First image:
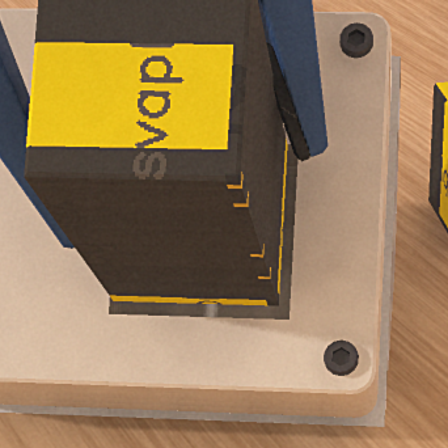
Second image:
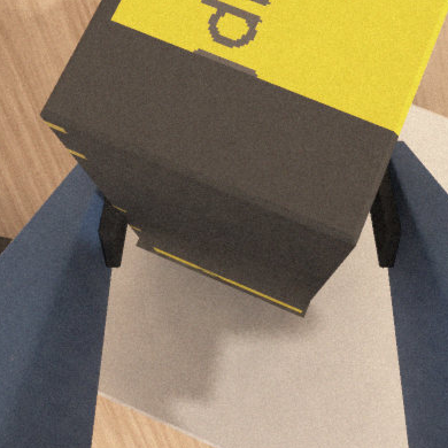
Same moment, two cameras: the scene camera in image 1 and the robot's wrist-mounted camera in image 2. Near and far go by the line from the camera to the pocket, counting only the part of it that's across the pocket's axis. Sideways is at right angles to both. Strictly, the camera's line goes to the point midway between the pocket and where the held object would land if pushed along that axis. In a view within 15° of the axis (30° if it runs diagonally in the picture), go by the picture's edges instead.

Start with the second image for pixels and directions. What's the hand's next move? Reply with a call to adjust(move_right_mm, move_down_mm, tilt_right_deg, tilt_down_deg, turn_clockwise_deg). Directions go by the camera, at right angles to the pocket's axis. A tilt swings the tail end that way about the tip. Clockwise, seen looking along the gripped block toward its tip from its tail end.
adjust(-0.2, -0.9, 0, 0, 0)

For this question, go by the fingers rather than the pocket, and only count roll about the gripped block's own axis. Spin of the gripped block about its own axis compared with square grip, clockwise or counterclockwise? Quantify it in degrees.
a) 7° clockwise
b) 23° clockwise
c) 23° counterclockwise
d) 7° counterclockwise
b
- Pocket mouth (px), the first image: [203, 228]
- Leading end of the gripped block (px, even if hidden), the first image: [201, 223]
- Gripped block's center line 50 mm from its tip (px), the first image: [150, 104]
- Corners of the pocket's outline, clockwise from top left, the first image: [120, 140], [298, 143], [289, 319], [108, 314]
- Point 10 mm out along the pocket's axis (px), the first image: [195, 209]
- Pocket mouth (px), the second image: [254, 199]
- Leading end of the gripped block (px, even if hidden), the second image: [255, 204]
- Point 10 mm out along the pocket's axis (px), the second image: [254, 183]
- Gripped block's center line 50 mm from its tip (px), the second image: [259, 80]
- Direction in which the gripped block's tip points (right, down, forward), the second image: [0.00, 0.27, 0.96]
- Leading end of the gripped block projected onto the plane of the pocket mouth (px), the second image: [255, 204]
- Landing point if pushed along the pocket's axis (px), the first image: [201, 224]
